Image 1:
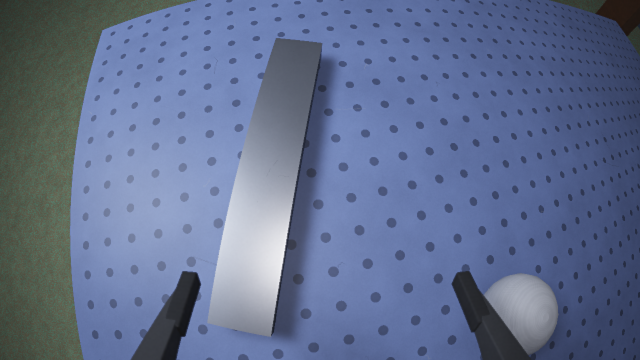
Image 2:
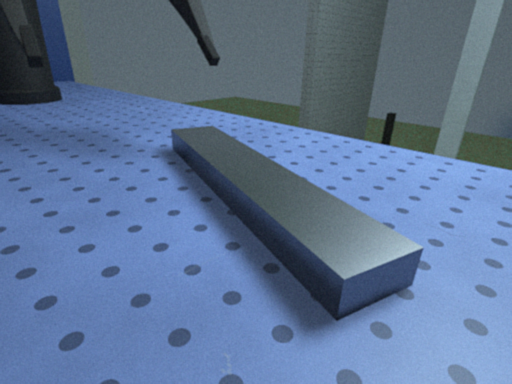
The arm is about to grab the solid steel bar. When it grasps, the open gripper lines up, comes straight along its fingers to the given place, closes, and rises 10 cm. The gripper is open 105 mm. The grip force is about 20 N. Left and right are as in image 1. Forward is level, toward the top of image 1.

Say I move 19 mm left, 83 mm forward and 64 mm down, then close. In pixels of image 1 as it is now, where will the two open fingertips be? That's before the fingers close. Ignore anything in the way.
(216, 153) and (370, 156)

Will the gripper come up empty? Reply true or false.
false

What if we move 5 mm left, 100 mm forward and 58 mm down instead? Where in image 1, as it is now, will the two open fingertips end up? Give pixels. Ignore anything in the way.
(238, 127) and (391, 131)

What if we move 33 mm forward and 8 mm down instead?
(211, 204) and (440, 207)
